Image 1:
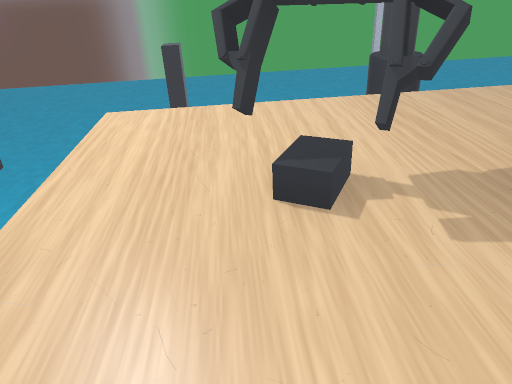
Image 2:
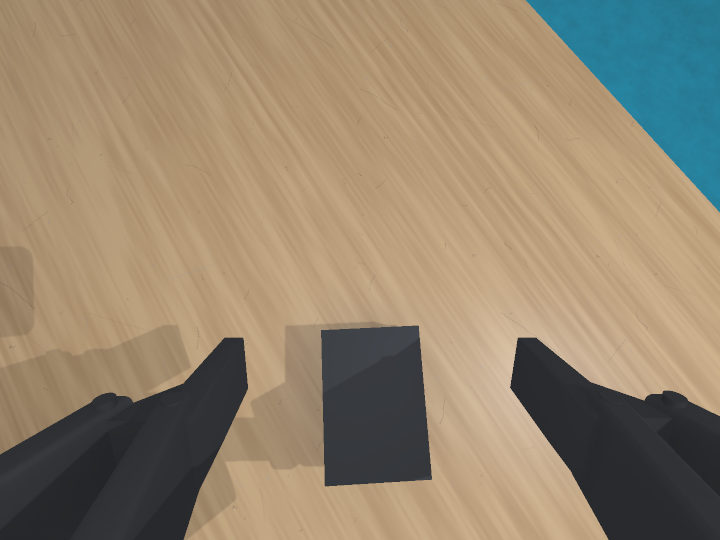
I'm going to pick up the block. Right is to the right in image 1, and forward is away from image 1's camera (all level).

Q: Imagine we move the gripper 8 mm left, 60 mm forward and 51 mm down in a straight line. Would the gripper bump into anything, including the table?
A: Yes
